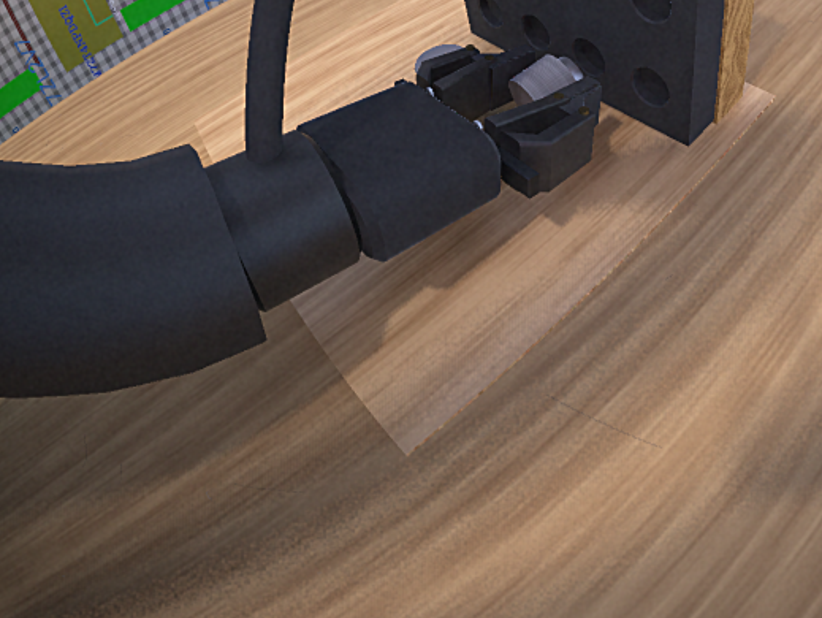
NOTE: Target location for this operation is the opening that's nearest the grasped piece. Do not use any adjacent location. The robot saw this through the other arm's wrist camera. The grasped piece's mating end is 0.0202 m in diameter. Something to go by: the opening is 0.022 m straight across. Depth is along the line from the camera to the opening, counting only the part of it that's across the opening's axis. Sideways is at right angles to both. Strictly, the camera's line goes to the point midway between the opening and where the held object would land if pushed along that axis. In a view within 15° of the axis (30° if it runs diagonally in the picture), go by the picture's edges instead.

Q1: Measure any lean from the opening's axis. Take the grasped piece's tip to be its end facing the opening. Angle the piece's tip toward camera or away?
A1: away
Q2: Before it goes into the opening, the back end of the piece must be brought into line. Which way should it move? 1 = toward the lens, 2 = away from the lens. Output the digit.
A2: 1
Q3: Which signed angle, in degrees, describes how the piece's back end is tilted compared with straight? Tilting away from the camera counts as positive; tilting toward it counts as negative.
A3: +11.8°
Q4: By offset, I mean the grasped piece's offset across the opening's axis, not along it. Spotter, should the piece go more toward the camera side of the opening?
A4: No
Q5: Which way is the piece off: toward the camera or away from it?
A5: Toward the camera, 3.4 mm.
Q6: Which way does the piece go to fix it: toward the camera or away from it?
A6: Away from the camera, 3.4 mm.
